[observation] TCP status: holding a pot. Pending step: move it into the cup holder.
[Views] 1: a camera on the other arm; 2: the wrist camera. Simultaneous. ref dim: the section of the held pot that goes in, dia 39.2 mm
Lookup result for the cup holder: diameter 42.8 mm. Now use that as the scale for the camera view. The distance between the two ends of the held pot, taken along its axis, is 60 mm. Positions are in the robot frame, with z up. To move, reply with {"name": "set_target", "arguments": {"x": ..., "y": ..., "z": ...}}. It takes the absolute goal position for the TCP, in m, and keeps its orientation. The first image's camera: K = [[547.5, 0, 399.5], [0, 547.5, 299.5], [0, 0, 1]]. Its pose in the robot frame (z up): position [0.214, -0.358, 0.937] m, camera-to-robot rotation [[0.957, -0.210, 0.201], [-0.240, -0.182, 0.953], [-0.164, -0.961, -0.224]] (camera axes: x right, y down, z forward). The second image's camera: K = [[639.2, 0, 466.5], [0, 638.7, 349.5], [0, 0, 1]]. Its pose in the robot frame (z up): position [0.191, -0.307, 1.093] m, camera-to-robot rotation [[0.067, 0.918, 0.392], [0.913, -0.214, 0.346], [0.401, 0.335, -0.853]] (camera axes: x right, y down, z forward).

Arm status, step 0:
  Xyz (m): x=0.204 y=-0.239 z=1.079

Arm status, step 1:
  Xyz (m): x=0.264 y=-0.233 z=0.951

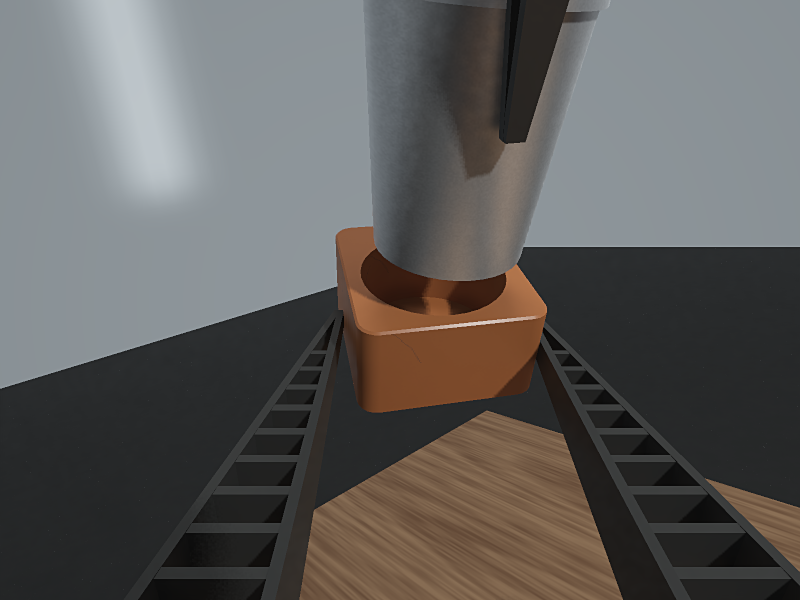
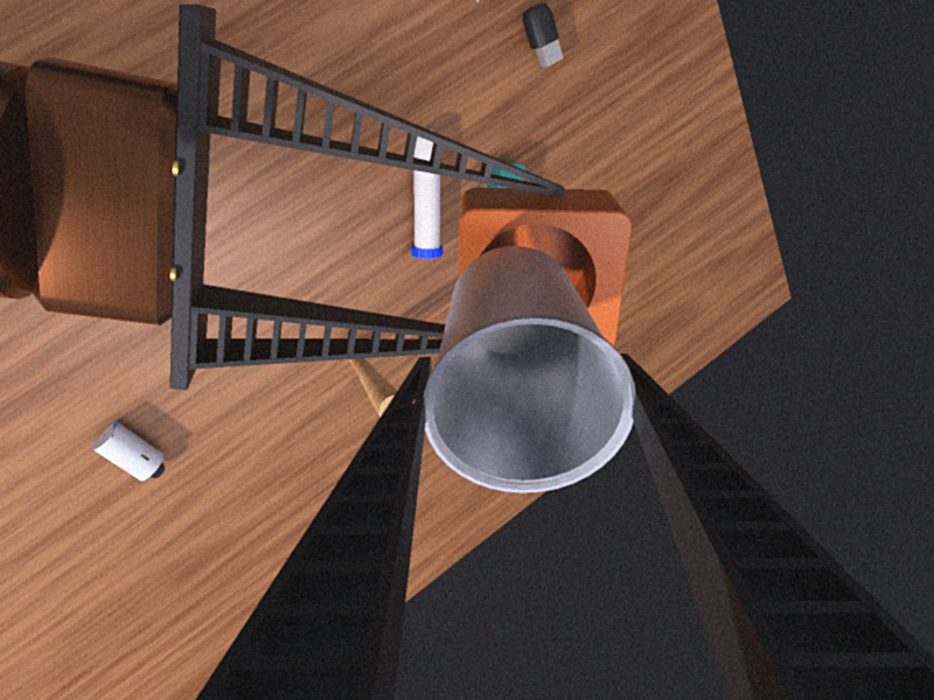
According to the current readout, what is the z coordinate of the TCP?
0.951

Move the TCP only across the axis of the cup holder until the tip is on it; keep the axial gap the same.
{"name": "set_target", "arguments": {"x": 0.264, "y": -0.226, "z": 0.954}}

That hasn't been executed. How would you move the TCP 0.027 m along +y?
{"name": "set_target", "arguments": {"x": 0.264, "y": -0.206, "z": 0.951}}

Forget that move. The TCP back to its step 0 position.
{"name": "set_target", "arguments": {"x": 0.204, "y": -0.239, "z": 1.079}}
